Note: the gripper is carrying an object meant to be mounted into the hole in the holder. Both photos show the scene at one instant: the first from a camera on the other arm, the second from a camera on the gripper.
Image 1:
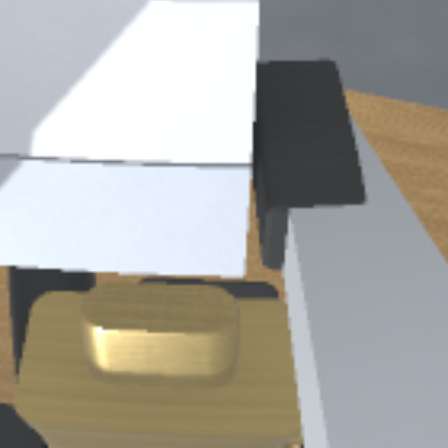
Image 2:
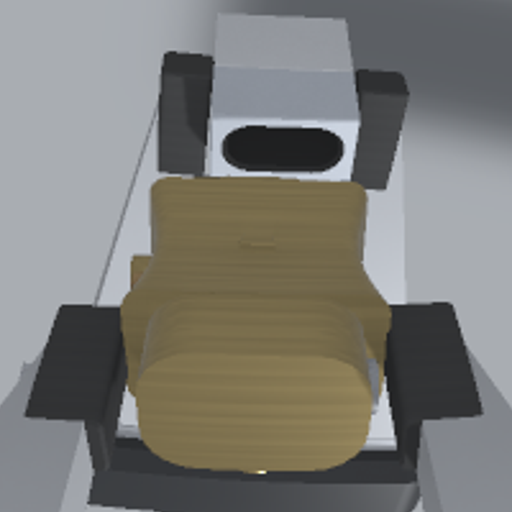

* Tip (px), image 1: (159, 307)
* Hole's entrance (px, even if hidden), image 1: (119, 230)
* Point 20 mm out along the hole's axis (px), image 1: (120, 345)
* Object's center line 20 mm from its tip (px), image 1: (163, 379)
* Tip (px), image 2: (258, 193)
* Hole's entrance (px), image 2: (282, 150)
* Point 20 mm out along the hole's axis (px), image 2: (285, 221)
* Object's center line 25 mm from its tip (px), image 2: (257, 265)
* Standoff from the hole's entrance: 12.2 mm
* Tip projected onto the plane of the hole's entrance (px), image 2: (258, 151)
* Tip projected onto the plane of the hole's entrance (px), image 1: (160, 235)
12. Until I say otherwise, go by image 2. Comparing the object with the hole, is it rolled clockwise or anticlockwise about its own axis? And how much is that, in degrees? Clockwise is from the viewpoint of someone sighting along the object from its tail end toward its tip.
1.9 degrees anticlockwise
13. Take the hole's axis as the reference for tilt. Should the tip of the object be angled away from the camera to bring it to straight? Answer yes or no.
no
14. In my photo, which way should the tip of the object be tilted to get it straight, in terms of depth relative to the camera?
Toward the camera
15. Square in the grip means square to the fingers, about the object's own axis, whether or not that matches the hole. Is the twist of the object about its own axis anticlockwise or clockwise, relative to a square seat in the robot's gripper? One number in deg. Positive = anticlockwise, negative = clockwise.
-2.2
